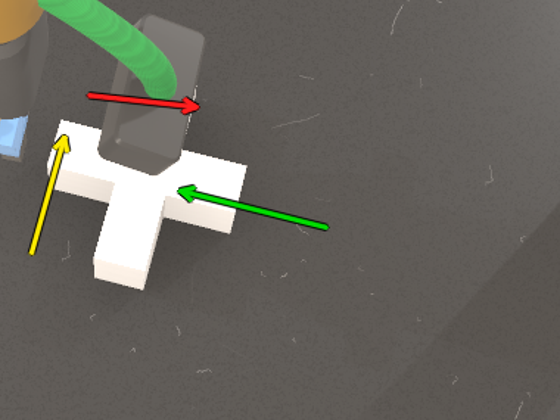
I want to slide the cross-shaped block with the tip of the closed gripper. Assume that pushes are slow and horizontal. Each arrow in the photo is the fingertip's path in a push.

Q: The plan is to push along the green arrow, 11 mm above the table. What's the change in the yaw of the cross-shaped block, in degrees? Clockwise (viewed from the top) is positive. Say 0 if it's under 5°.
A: 0
